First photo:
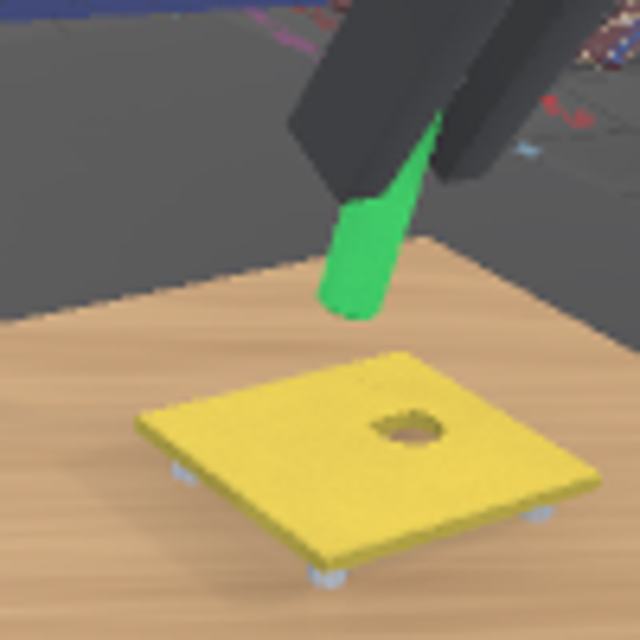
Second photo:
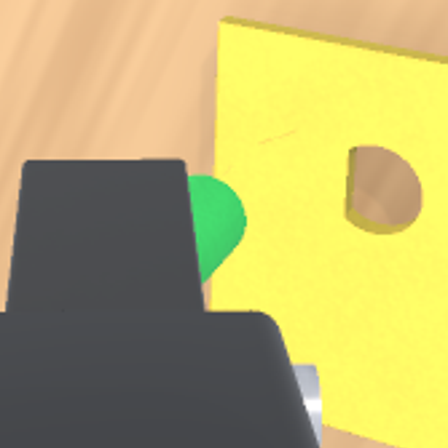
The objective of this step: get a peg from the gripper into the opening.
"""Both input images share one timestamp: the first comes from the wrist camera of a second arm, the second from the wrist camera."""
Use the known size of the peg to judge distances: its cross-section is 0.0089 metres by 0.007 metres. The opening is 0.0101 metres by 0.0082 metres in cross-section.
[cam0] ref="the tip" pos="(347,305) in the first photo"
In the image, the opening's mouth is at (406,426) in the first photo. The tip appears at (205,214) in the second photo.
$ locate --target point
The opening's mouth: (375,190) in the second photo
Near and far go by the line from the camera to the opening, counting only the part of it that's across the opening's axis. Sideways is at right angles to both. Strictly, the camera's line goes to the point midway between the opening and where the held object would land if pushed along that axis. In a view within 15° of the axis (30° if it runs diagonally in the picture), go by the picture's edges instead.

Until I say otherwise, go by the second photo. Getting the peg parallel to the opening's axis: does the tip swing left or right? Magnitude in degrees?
1° right

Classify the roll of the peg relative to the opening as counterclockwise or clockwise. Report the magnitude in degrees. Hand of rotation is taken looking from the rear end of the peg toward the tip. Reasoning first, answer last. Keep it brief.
Across its tip, its midline runs from (178,209) to (234,220)
Matched to the opening, that would run from (178,209) to (234,220)
So it's rolled about 0°
=> 0°

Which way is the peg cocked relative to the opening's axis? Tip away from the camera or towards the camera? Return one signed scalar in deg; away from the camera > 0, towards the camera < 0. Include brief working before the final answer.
Tip at (205,214)
10 mm back along its center line: (171,249)
If it were straight, that would be at (161,257)
The difference has a component of 12.1 px towards the camera
At about 8.22 px/mm, that's 12.1 / 8.22 = 1.5 mm
Its rear end leans asin(1.5 / 10) = 9° that way, so its tip points away from the camera
=> 9

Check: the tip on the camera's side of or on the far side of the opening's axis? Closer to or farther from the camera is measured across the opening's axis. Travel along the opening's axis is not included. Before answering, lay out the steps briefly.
The second photo: tip at (205,214), opening at (375,190)
The first photo: tip at (347,305), opening at (406,426)
Let g be the gap along the axis, d the offset away from the second photo's camera, and s the offset to the right in the second photo
s ≈ -10.8 mm
In the second photo it looks 12.8 mm out along the axis: 0.52 g + 0.85 d + 0.05 s = 12.8
In the first photo it looks 14.6 mm out along the axis: 0.89 g - 0.08 d - 0.45 s = 14.6
Solving: g = 11.7 mm, d = 8.5 mm
=> far side

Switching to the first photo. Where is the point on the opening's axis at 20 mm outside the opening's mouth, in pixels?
(428,287)

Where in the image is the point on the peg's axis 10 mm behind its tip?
(367,239)

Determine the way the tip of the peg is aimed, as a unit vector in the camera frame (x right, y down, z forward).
[-0.24, 0.86, 0.44]

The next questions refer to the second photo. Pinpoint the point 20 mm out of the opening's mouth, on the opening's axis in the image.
(302,276)

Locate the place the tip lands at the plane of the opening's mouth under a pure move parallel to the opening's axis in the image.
(252,169)

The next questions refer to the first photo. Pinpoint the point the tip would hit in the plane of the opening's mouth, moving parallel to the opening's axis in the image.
(336,384)
